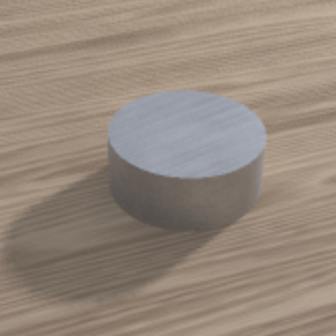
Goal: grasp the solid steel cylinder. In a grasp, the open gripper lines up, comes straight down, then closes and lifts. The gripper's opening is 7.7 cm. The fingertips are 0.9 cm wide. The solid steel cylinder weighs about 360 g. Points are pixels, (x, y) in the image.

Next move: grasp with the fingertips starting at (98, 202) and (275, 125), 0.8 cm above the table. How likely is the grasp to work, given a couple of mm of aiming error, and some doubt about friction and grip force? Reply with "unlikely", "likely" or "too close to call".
likely
